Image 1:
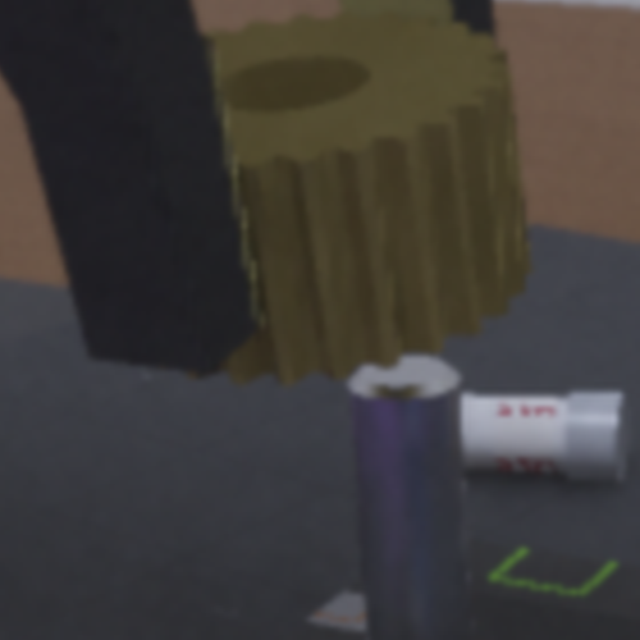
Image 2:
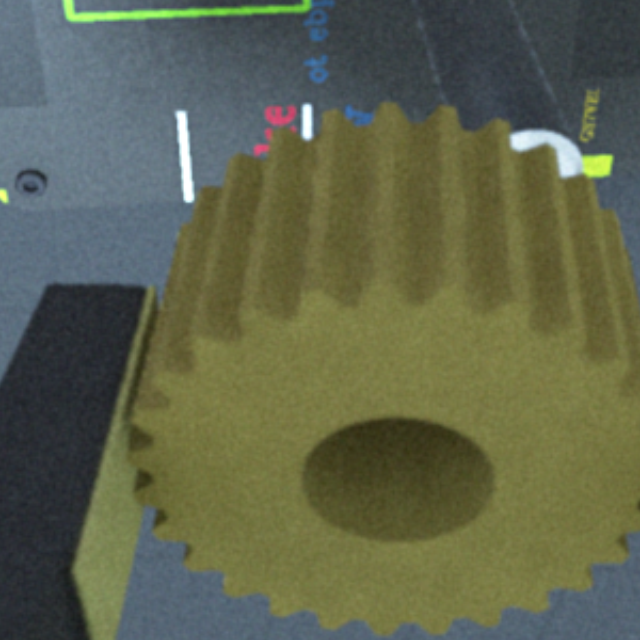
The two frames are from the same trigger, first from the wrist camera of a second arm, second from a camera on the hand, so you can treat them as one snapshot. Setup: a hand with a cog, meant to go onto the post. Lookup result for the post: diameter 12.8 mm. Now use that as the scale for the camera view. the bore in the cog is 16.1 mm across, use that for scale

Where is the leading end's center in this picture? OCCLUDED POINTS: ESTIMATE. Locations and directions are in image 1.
(323, 287)
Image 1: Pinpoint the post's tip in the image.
(403, 370)
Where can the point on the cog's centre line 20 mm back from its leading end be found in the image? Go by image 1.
(295, 111)
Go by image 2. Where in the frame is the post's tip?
(529, 185)
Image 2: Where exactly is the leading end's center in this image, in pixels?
(401, 290)
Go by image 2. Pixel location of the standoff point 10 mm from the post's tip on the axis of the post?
(551, 244)
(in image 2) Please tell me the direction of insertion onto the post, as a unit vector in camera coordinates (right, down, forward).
[-0.14, -0.57, 0.81]
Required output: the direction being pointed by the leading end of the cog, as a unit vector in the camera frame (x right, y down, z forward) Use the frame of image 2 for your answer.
[0.01, -0.58, 0.81]
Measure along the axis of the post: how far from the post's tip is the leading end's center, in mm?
14.8 mm
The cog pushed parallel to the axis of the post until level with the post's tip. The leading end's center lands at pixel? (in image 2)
(381, 197)
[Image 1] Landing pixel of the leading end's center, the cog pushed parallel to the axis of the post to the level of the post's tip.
(332, 416)
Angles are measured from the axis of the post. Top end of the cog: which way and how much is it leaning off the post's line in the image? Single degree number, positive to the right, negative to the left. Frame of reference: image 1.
-4°
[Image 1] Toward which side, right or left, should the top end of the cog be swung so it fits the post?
right
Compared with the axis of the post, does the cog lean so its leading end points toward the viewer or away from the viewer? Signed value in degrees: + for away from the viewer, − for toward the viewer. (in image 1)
8
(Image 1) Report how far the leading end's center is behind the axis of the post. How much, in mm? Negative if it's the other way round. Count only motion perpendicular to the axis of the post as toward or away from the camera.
-14.1
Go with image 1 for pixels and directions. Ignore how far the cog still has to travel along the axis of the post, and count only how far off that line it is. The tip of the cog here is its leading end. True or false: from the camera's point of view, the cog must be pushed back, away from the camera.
True
